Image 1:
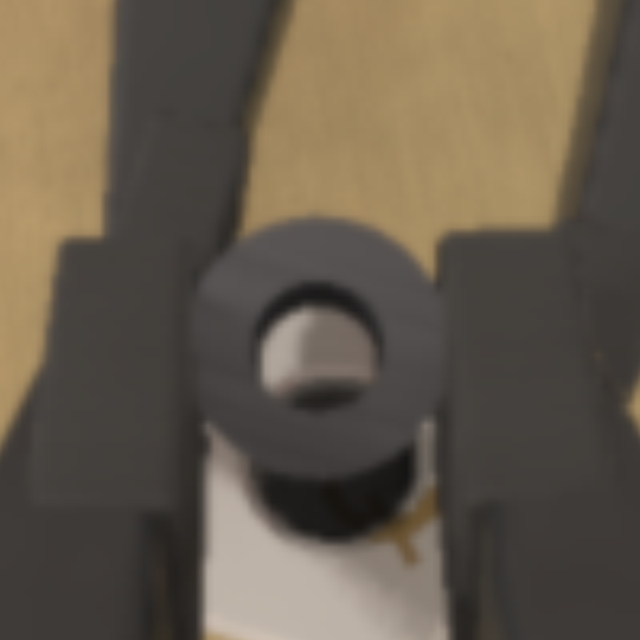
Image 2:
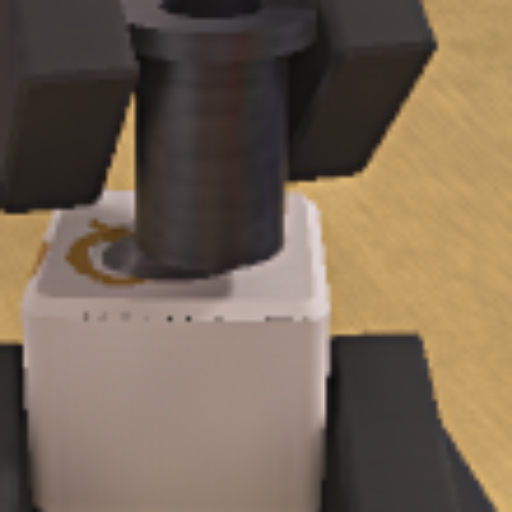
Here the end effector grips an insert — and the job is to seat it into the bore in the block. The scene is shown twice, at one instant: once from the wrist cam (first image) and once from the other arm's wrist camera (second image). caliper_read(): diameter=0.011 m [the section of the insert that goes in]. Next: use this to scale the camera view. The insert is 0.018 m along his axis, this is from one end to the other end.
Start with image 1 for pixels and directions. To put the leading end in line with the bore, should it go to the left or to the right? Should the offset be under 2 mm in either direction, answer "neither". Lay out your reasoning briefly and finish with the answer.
Leading end at (318, 364), bore at (334, 459)
Gap along the axis ≈ 3.0 mm
Pushed straight in, it lands at (318, 367)
Its miss has a component of 16.3 px to the left
Scale that way ≈ 15.3 px/mm
Offset = 16.3 / 15.3 = 1.1 mm
Answer: neither

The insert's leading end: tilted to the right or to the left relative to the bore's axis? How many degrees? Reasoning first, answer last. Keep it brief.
Leading end at (318, 364)
10 mm back along its center line: (318, 355)
If it were straight, that would be at (318, 355)
The difference has a component of 0.0 px to the left
At about 16.91 px/mm, that's 0.0 / 16.91 = 0.0 mm
Its rear end leans asin(0.0 / 10) = 0° that way
Answer: 0 degrees

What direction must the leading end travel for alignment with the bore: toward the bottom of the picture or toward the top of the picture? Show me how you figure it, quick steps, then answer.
Leading end at (318, 364), bore at (334, 459)
Gap along the axis ≈ 3.0 mm
Pushed straight in, it lands at (318, 367)
Its miss has a component of 92.2 px toward the top of the picture
Scale that way ≈ 14.99 px/mm
Offset = 92.2 / 14.99 = 6.2 mm
Answer: Down
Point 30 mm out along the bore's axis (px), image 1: (338, 453)
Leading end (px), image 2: (210, 240)
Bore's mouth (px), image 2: (174, 247)
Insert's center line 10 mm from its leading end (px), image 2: (210, 112)
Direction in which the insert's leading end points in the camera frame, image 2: [0.00, 0.97, 0.23]
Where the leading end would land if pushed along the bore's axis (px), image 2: (209, 277)

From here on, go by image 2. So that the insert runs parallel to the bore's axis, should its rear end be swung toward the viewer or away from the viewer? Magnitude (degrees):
0 degrees

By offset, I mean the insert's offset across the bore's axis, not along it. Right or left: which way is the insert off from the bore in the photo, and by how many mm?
Right, 2.7 mm
